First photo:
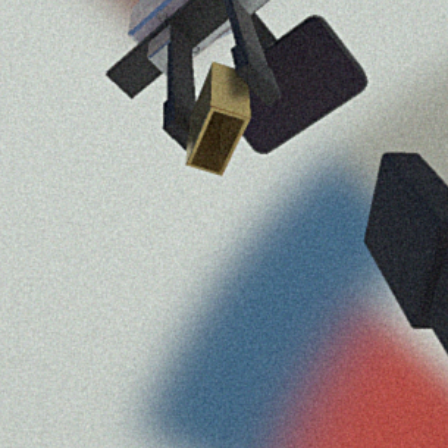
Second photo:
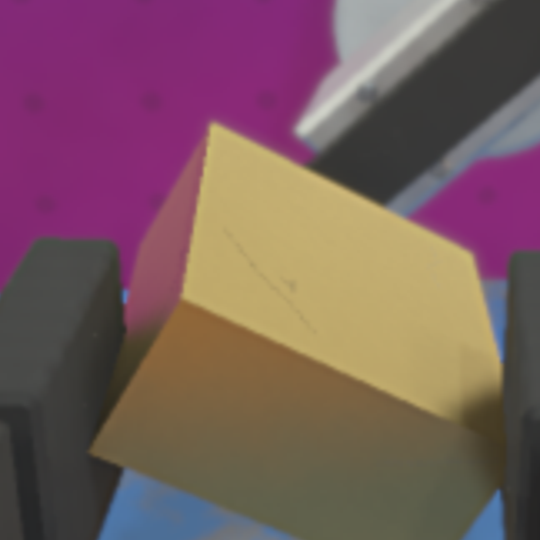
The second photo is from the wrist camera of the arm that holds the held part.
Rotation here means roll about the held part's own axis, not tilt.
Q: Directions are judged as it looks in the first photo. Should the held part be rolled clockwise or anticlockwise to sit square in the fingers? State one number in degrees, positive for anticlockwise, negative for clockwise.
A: -30

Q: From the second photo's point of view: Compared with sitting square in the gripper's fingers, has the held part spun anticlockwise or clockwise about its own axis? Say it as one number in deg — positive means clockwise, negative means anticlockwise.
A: 30

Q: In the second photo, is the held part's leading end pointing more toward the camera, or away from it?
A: away

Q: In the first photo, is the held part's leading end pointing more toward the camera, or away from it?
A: toward

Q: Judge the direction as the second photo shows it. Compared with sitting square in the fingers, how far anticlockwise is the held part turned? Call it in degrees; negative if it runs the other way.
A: -30

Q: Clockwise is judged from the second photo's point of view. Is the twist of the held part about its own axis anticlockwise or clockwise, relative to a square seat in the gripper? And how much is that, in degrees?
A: clockwise, 30°
